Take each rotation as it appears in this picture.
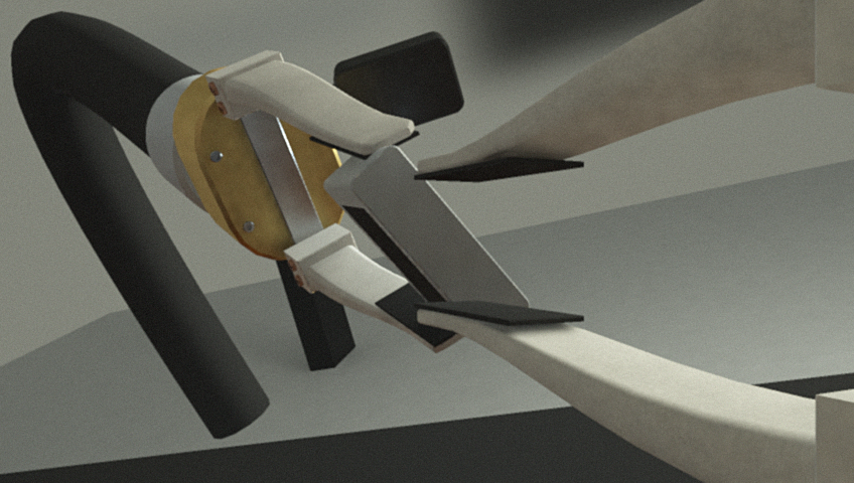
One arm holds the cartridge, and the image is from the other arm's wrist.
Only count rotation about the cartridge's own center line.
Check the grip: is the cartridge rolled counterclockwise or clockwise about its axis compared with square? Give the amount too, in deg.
Counterclockwise, 18°
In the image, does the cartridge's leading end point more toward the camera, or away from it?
Toward
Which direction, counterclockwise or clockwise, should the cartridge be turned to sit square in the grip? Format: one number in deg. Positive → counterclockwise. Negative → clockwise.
-18
